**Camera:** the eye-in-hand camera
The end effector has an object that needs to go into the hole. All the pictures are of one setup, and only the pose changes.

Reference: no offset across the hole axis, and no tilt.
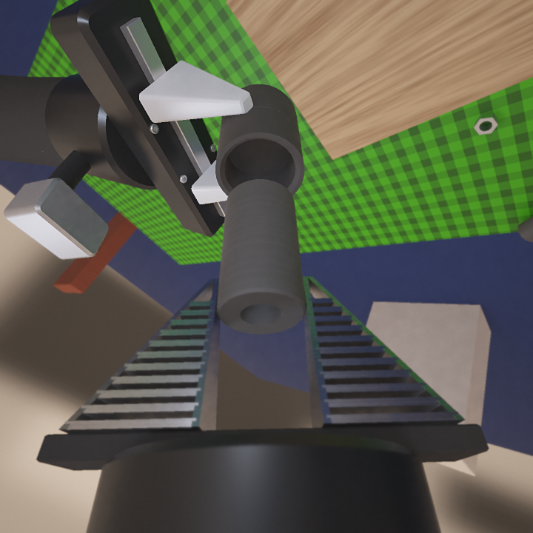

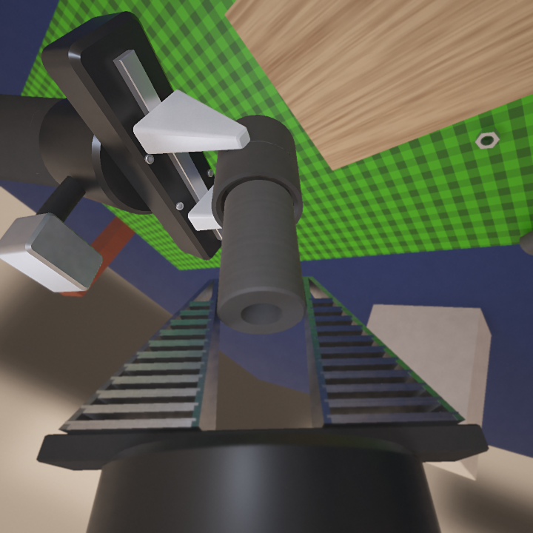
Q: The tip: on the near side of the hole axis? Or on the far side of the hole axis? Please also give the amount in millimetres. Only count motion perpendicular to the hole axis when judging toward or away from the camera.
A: 7.1 mm to the near side
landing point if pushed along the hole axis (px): (258, 197)
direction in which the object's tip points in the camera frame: [-0.03, -0.78, 0.63]
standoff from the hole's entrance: 6.9 mm

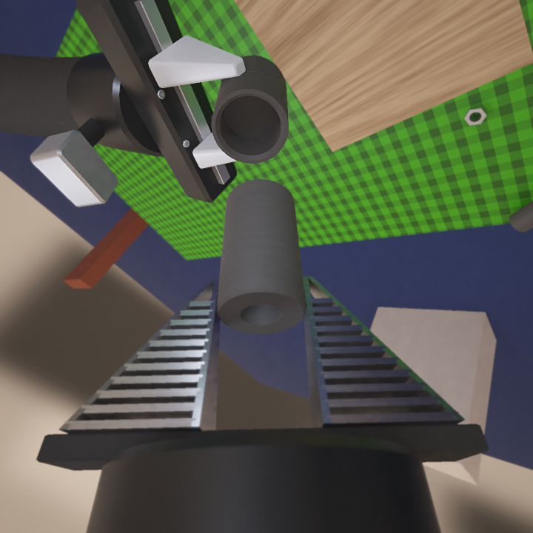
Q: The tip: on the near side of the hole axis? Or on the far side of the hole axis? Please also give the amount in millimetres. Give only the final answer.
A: 1.3 mm to the far side
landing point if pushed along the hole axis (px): (263, 133)
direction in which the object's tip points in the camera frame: [-0.02, -0.79, 0.62]
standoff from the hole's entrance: 62.1 mm

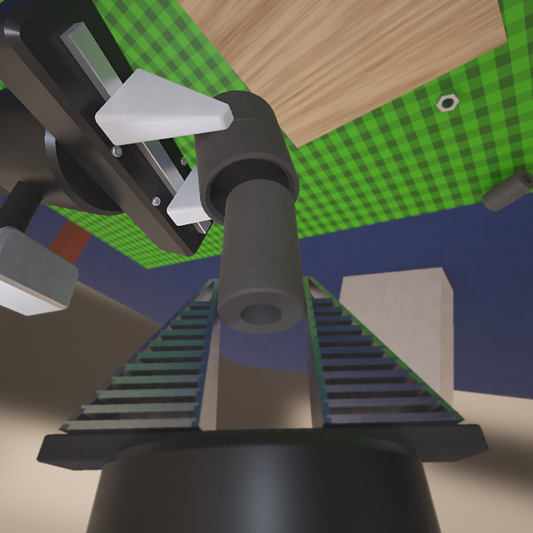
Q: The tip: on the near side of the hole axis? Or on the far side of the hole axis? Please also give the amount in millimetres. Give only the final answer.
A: 5.3 mm to the far side
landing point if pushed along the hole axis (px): (259, 203)
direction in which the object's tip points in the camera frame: [-0.02, -0.79, 0.62]
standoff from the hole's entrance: 2.7 mm

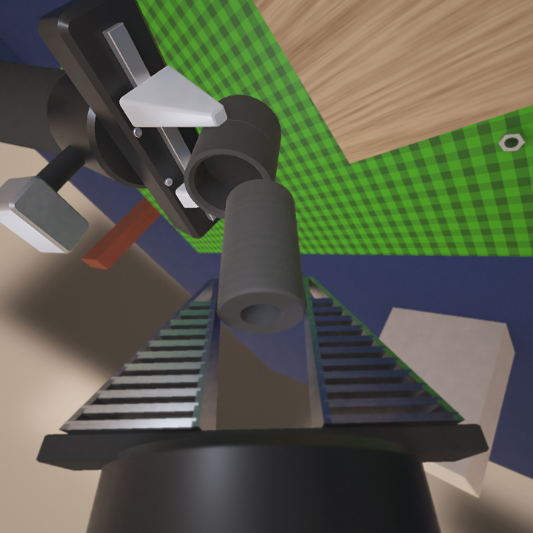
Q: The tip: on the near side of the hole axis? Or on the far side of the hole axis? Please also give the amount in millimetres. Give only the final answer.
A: 6.9 mm to the near side
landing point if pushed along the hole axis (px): (264, 185)
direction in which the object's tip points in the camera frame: [-0.02, -0.79, 0.62]
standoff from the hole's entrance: 14.6 mm

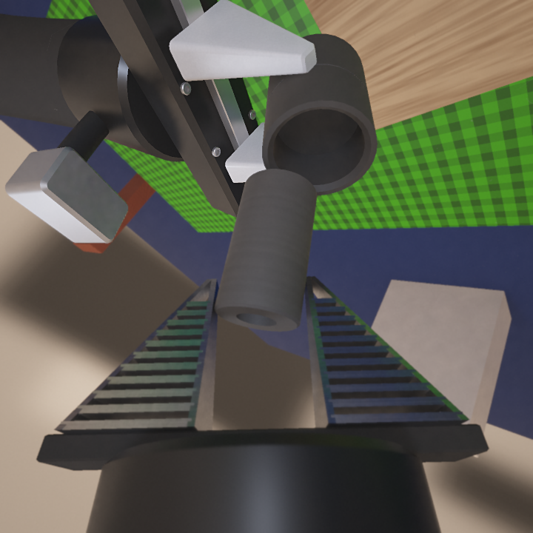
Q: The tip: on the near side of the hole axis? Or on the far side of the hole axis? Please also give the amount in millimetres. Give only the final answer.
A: 14.0 mm to the far side
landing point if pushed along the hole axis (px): (280, 183)
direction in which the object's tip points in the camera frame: [0.17, -0.90, 0.40]
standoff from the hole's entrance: 5.9 mm

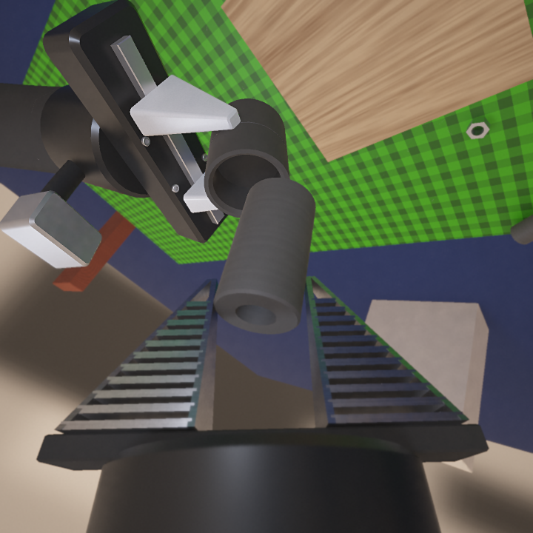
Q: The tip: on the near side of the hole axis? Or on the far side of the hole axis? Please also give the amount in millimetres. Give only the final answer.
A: 8.8 mm to the near side
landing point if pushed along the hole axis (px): (278, 172)
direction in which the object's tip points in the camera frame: [0.18, -0.80, 0.57]
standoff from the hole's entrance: 23.3 mm
